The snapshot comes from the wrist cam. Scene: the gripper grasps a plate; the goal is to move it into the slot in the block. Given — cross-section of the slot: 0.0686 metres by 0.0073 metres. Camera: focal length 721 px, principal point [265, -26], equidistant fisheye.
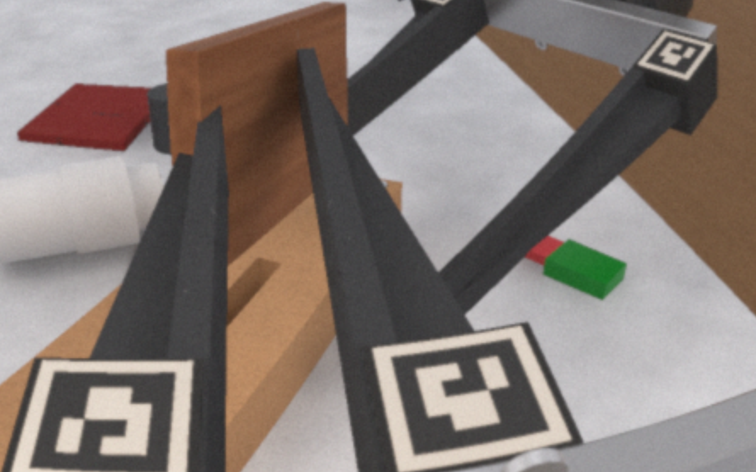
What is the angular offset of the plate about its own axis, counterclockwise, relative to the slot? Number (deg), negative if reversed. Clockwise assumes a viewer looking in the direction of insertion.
+2
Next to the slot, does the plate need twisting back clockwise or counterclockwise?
clockwise
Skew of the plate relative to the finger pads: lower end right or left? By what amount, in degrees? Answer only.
2° left
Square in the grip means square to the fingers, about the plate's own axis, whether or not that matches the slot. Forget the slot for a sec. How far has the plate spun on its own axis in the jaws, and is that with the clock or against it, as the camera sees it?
27 degrees with the clock
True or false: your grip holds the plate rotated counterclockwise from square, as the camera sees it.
False
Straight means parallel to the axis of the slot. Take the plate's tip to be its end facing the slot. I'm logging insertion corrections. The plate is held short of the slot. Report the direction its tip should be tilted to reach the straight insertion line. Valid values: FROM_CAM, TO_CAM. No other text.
FROM_CAM
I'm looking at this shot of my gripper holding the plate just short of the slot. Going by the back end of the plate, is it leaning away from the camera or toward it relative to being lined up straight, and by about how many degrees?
Away from the camera, 9°
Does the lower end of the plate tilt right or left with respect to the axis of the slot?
left
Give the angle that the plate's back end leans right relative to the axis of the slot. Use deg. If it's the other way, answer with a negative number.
+2
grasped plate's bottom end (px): [279, 210]
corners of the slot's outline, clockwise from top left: [257, 257], [282, 263], [127, 435], [99, 422]
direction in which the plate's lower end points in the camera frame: [0.03, 1.00, 0.07]
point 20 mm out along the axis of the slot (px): [193, 269]
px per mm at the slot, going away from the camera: 2.7
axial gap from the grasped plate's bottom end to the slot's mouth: 34.3 mm
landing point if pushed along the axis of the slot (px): [285, 331]
